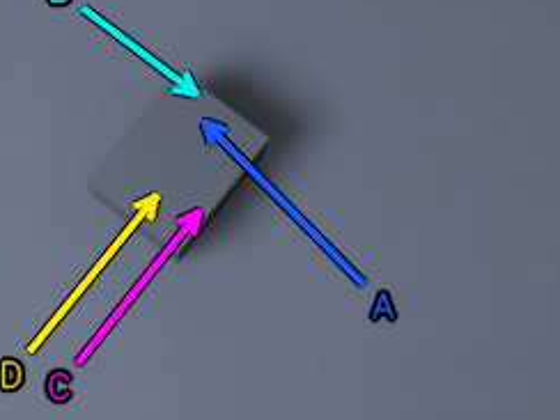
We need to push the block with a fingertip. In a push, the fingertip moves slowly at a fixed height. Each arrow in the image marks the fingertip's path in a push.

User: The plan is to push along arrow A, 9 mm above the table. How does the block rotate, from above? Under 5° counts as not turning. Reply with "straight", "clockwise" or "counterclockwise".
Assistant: counterclockwise
